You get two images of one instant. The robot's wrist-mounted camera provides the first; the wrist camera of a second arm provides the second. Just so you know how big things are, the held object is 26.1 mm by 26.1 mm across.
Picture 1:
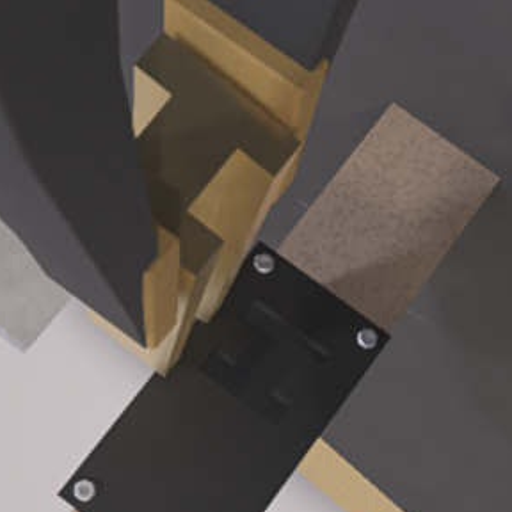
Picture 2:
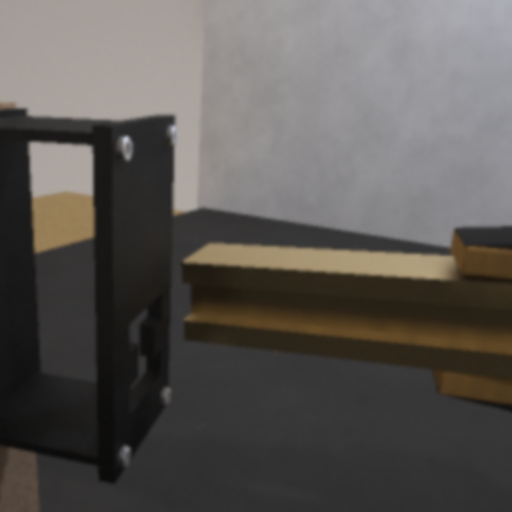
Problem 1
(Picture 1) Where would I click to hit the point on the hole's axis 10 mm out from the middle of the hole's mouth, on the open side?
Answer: (270, 350)
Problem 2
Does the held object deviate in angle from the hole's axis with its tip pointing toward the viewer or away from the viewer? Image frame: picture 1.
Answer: away
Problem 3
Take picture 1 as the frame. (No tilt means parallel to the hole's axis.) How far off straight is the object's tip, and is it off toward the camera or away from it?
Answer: 6°, away from the camera
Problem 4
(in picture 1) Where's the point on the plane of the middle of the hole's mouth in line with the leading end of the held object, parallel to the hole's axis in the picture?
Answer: (155, 319)
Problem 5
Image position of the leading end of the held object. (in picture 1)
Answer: (155, 312)
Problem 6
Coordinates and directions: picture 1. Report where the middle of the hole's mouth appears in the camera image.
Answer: (264, 361)
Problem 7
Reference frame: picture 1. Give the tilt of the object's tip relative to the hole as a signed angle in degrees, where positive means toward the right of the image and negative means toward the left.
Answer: -3°
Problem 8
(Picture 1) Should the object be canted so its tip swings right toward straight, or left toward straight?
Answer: Right
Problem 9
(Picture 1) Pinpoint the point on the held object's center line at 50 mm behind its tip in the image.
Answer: (163, 259)
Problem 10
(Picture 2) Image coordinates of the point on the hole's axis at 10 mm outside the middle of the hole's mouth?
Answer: (179, 356)
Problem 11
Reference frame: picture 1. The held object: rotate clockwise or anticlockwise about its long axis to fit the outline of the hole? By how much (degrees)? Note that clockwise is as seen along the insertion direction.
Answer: 0°
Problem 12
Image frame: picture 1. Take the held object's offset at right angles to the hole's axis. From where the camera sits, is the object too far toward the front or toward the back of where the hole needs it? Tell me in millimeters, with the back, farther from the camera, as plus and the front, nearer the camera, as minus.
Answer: +5 mm
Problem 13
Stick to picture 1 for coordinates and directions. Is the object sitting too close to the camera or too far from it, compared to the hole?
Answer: Too far
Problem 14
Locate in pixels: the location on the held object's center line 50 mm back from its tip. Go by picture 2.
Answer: (351, 303)
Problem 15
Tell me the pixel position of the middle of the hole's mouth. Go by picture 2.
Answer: (146, 351)
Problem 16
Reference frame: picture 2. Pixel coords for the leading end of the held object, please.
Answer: (197, 290)
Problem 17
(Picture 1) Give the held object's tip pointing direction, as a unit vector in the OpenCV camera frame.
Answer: [-0.12, 0.07, 0.99]
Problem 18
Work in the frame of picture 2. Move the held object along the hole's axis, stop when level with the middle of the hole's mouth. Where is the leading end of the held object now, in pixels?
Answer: (179, 287)
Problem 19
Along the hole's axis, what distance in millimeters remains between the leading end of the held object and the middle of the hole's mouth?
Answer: 6 mm
